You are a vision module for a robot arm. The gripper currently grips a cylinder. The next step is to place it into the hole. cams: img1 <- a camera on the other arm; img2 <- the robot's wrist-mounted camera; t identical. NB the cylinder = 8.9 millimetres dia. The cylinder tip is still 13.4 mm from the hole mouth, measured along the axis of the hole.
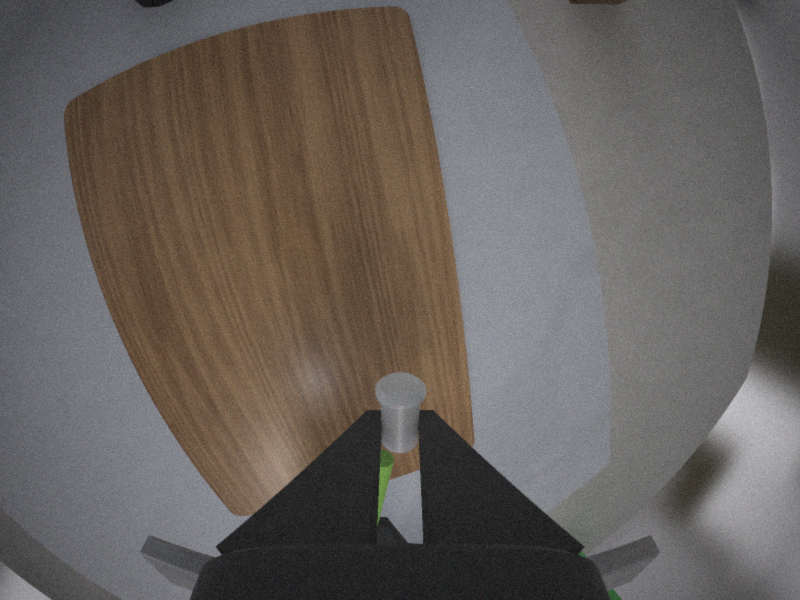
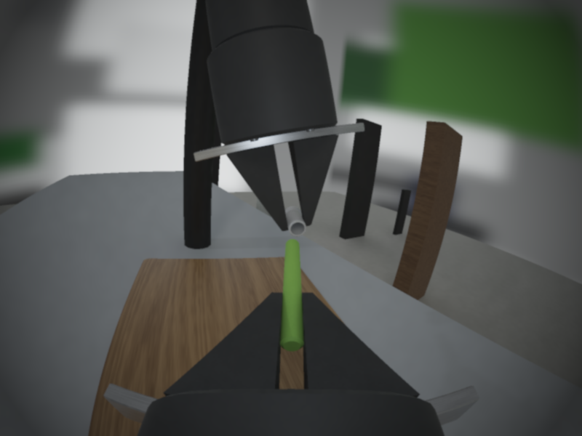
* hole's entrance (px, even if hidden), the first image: (399, 440)
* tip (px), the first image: (382, 456)
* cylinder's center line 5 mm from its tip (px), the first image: (381, 464)
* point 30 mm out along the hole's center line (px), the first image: (398, 486)
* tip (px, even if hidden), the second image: (292, 244)
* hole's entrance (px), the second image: (297, 228)
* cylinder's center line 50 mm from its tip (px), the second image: (292, 294)
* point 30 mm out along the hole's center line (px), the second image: (306, 251)
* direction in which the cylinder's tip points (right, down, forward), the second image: [0.01, -0.38, 0.93]
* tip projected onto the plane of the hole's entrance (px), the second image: (289, 234)
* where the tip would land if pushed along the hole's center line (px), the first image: (381, 433)
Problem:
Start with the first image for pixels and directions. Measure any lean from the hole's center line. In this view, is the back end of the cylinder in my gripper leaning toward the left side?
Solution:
Yes
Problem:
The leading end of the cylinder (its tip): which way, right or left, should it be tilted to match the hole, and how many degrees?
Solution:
Left, 8.6°
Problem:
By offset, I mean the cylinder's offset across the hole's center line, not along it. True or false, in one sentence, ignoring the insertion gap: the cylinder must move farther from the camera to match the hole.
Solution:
False, it must not move farther from the camera.
